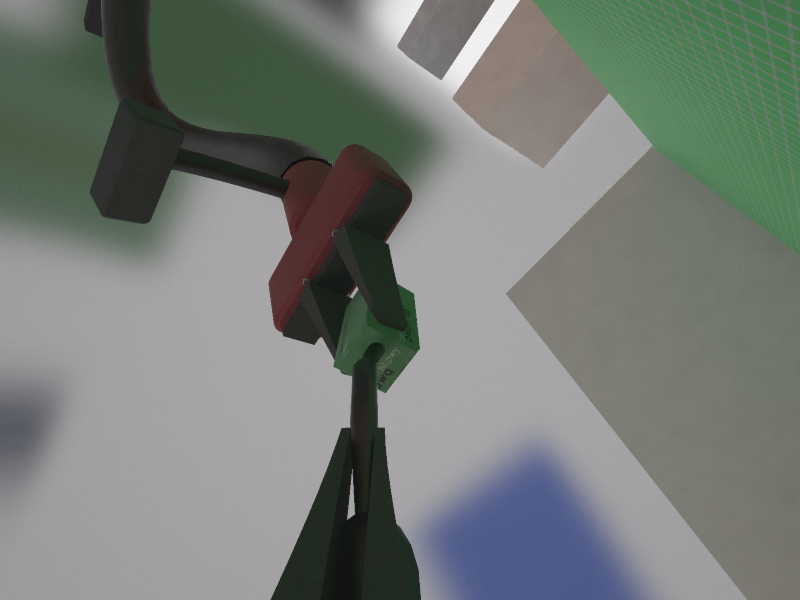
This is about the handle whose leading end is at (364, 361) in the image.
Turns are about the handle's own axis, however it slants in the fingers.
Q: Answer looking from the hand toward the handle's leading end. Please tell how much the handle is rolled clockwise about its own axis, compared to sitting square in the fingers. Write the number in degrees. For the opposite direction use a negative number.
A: -13.5

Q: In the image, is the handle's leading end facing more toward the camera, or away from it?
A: away
